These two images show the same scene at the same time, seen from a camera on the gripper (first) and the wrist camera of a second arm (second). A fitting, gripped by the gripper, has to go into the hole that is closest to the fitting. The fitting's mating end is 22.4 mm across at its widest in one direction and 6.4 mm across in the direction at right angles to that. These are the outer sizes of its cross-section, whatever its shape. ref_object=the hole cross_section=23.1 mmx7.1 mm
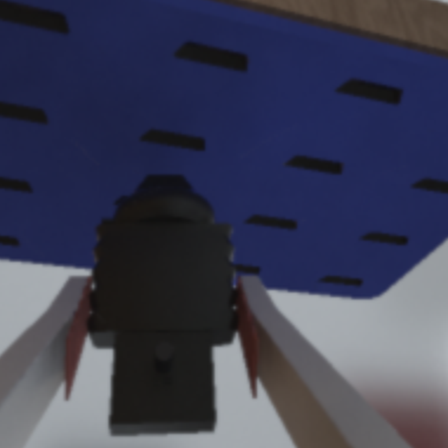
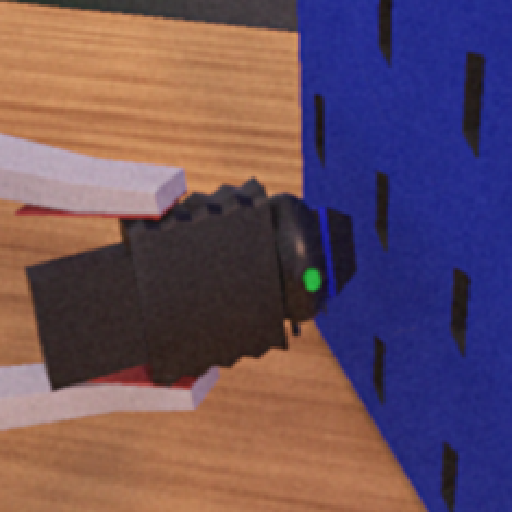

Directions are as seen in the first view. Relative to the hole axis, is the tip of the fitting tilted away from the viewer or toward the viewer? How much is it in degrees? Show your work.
If it were straight, the fitting would be seen about 55° from end-on
It's seen about 55° from end-on
Its rear end leans 55 - 55 = 0°
=> 0 deg
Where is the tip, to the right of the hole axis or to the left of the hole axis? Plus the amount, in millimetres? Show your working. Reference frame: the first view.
Tip at (164, 178), hole at (174, 139)
Gap along the axis ≈ 11.0 mm
Pushed straight in, it lands at (165, 151)
Its miss has a component of 9.7 px to the left
Scale that way ≈ 3.0 px/mm
Offset = 9.7 / 3.0 = 3.2 mm
=> left, 3.2 mm
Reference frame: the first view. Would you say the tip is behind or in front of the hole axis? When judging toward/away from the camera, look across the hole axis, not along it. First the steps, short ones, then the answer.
The first view: tip at (164, 178), hole at (174, 139)
The second view: tip at (351, 240), hole at (381, 208)
Let g be the gap along the axis, d the offset away from the first view's camera, and s the offset to the right in the first view
s ≈ -3.3 mm
In the first view it looks 12.3 mm out along the axis: 0.78 g + 0.63 d + 0.01 s = 12.3
In the second view it looks 8.8 mm out along the axis: 0.94 g - 0.32 d - 0.14 s = 8.8
Solving: g = 10.9 mm, d = 6.0 mm
=> behind
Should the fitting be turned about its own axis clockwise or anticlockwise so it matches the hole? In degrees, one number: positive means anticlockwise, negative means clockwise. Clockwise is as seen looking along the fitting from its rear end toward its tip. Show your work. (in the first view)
Across its tip, its midline runs from (143, 178) to (186, 178)
Matched to the hole, that would run from (144, 174) to (185, 181)
So it's rolled about 15° anticlockwise
=> -15
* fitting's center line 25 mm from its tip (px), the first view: (164, 248)
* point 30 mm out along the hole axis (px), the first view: (175, 219)
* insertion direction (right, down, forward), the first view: [-0.05, -0.70, 0.71]
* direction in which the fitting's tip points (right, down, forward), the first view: [-0.05, -0.70, 0.71]
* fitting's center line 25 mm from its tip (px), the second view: (249, 269)
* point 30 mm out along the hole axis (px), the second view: (264, 240)
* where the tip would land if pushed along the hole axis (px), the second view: (393, 229)
